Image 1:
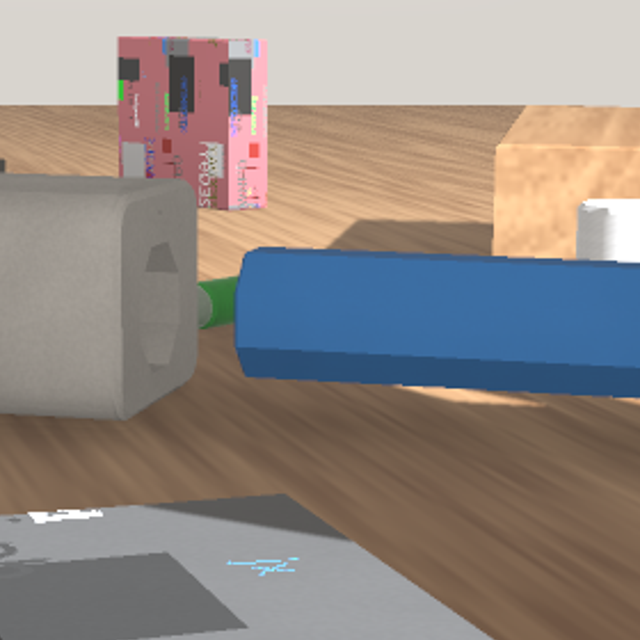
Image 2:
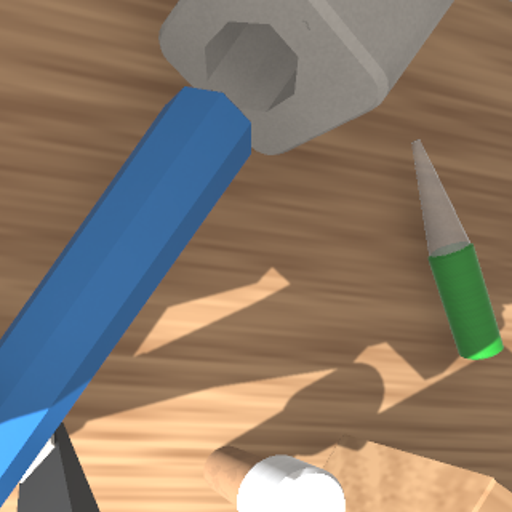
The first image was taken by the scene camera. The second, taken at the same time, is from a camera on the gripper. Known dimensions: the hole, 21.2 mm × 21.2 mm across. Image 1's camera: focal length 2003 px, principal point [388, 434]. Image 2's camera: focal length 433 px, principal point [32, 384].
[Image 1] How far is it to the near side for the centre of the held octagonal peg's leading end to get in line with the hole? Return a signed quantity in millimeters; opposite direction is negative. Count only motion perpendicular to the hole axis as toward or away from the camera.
0.0
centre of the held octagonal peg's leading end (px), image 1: [250, 311]
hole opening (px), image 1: [160, 307]
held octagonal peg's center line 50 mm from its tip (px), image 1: [548, 325]
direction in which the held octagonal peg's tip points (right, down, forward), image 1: [-0.98, -0.06, 0.19]
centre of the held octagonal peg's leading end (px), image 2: [208, 127]
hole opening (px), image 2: [248, 70]
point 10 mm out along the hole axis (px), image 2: [222, 106]
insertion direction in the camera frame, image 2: [0.58, -0.82, -0.01]
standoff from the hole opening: 15.6 mm
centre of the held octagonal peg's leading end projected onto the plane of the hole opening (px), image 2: [248, 70]
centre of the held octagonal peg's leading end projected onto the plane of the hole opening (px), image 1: [160, 307]
